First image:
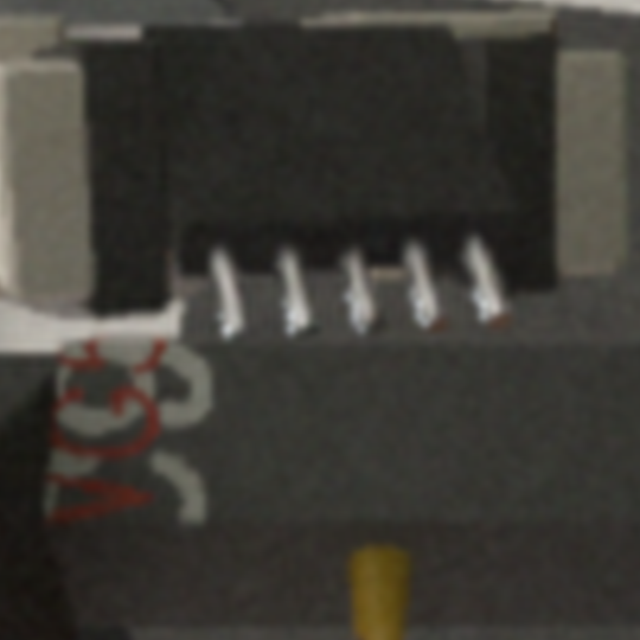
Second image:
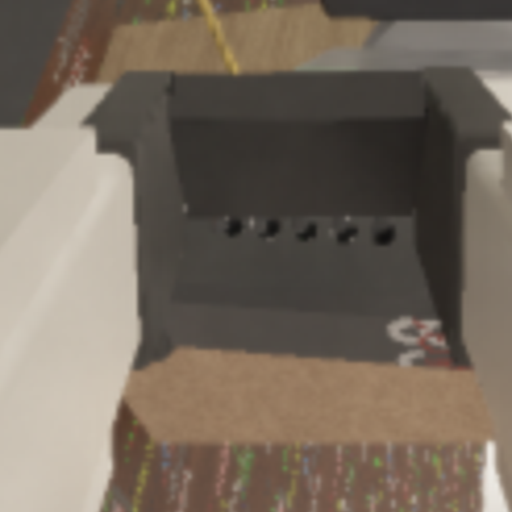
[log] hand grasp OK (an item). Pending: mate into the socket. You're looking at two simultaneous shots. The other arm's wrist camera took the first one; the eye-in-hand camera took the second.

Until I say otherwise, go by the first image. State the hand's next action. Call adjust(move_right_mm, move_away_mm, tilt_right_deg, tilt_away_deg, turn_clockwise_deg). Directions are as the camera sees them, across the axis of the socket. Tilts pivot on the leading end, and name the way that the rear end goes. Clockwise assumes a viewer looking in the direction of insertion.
adjust(0.6, -2.2, 12, -4, 10)
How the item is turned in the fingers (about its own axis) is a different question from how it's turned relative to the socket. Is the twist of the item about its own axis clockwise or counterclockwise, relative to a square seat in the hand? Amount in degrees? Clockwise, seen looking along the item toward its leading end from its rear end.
0°
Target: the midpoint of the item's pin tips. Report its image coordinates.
(371, 329)
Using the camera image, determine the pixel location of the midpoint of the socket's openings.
(379, 366)
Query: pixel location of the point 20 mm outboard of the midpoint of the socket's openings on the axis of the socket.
(378, 153)
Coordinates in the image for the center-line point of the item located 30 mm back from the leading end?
(295, 58)
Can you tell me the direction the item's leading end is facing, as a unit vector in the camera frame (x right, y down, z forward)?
[0.21, 0.80, -0.56]
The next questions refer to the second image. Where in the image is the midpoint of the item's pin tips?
(299, 225)
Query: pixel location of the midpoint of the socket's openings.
(305, 229)
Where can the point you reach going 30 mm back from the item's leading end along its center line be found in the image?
(298, 101)
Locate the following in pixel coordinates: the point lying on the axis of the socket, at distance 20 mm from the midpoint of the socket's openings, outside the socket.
(271, 141)
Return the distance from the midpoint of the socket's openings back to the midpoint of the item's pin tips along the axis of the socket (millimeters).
4.8 mm
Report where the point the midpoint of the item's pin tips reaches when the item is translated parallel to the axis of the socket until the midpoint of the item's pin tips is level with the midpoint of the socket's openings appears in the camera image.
(307, 244)
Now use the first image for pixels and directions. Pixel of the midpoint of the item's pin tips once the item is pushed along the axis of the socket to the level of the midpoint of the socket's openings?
(372, 382)
